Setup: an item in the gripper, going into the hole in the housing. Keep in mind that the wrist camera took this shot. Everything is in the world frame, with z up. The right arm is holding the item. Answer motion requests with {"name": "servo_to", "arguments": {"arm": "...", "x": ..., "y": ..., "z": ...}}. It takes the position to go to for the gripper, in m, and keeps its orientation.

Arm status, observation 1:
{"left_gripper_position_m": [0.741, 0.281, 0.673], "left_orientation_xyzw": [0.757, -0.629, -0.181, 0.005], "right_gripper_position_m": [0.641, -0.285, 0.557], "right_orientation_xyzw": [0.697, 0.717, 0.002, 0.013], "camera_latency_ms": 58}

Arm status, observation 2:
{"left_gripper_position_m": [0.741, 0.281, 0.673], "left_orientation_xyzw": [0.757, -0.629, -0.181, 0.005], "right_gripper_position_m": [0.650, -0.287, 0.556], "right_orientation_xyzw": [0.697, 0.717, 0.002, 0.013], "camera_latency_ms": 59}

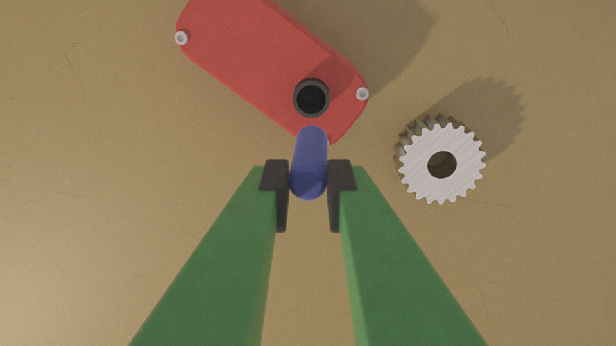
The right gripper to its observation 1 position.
{"name": "servo_to", "arguments": {"arm": "right", "x": 0.641, "y": -0.285, "z": 0.557}}

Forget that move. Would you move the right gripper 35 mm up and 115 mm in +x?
{"name": "servo_to", "arguments": {"arm": "right", "x": 0.765, "y": -0.287, "z": 0.591}}
